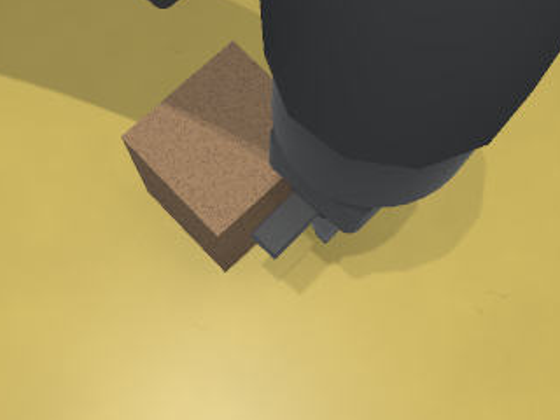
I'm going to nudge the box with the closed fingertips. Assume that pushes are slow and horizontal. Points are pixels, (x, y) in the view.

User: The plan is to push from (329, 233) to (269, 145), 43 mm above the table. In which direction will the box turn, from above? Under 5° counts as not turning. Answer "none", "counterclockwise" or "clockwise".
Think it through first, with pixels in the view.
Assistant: In the view, it goes mostly up.
The center of mass is at (228, 166).
The push's line passes right of the center of mass.
Pushing up, right of the center of mass, turns it counterclockwise.
Answer: counterclockwise
